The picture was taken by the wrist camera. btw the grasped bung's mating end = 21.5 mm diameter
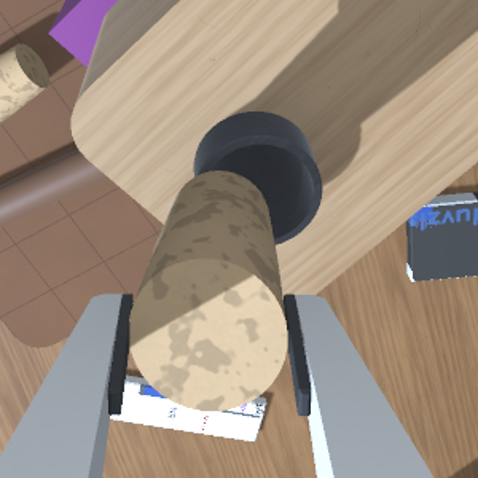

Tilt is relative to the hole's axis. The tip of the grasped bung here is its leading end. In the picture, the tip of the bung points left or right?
right

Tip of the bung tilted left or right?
Right

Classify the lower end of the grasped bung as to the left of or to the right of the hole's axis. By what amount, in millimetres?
8.2 mm left

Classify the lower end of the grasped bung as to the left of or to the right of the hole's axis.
Left

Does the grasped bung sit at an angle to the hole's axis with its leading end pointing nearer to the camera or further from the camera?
Further

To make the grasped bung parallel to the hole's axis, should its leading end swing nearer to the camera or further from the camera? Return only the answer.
Nearer

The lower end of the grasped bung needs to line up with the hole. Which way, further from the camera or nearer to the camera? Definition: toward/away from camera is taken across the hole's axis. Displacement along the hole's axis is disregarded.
Nearer
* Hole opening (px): (258, 193)
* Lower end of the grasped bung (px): (220, 218)
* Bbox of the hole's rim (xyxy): [204, 144, 313, 241]
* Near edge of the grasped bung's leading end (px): (214, 170)
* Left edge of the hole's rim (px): (204, 200)
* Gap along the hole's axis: 4.9 mm
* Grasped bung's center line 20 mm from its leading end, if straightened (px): (226, 292)
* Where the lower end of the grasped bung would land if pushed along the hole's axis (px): (219, 203)
